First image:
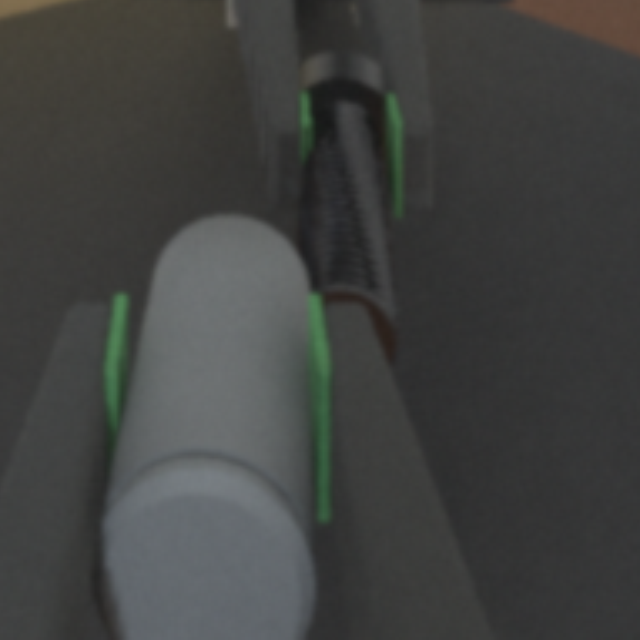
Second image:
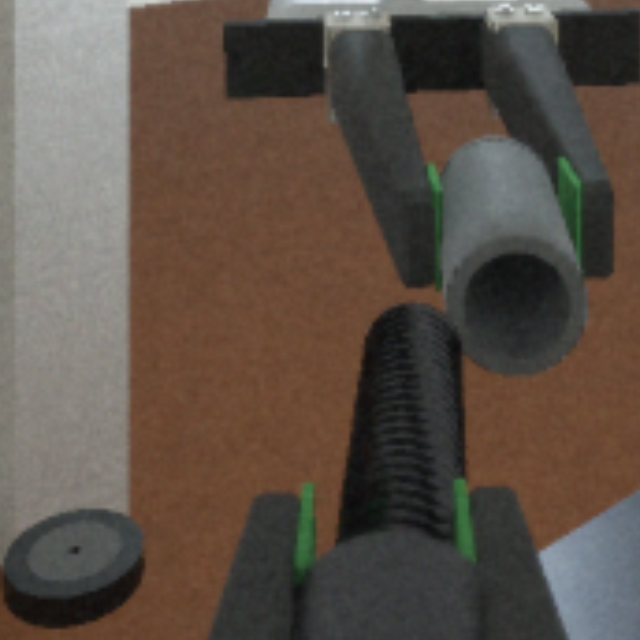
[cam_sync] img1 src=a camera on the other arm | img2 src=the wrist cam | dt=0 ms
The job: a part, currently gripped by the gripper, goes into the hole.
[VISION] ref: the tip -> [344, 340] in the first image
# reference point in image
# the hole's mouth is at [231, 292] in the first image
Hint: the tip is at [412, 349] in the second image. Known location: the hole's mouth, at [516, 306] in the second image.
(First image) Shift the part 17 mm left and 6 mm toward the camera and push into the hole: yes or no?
No. Tilt the part's rear end 2 degrees left, pivoting on its tip. Then make that move, and guide it straight in.
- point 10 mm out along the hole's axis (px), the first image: [235, 252]
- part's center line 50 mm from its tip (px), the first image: [342, 166]
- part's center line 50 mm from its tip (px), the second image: [400, 572]
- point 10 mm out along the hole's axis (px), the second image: [523, 337]
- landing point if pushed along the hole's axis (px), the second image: [412, 348]
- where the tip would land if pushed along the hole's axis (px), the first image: [345, 341]
